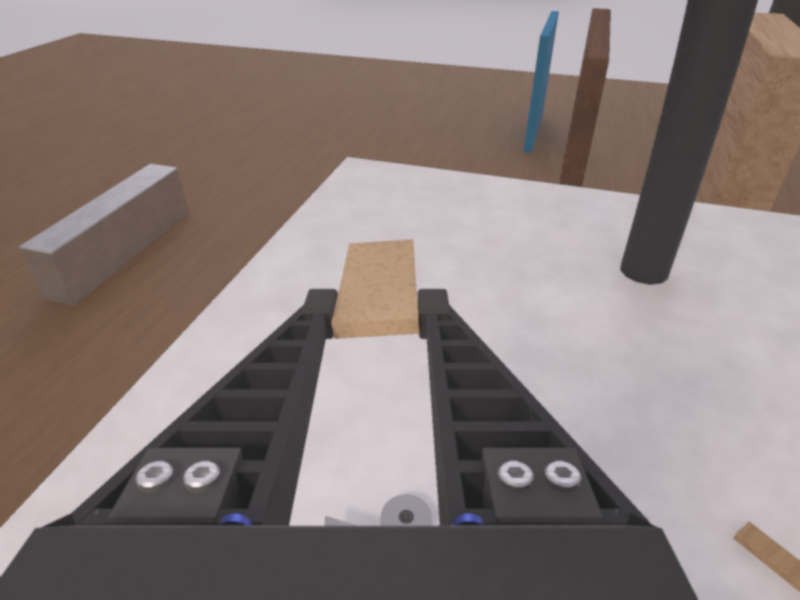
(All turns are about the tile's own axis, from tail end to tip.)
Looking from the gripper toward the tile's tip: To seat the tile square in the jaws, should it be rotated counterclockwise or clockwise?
clockwise
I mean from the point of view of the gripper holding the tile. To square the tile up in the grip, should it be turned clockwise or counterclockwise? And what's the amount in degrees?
4.0° clockwise
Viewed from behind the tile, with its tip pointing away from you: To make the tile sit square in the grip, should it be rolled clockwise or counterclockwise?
clockwise
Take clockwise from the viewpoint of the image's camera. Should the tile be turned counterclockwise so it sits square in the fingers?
no
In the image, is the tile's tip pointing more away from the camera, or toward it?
away
